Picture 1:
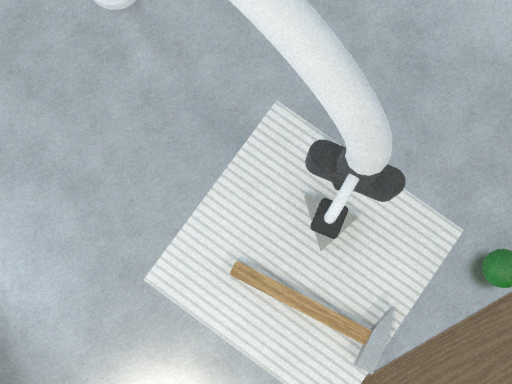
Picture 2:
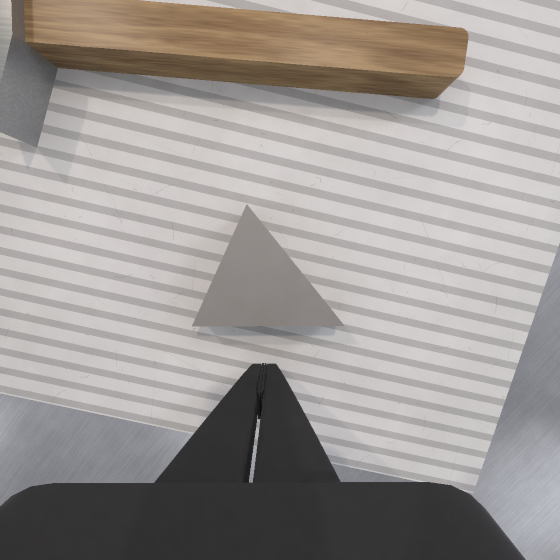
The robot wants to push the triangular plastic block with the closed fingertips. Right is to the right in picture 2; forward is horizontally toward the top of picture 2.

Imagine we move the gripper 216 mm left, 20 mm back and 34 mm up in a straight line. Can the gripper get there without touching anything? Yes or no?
Yes
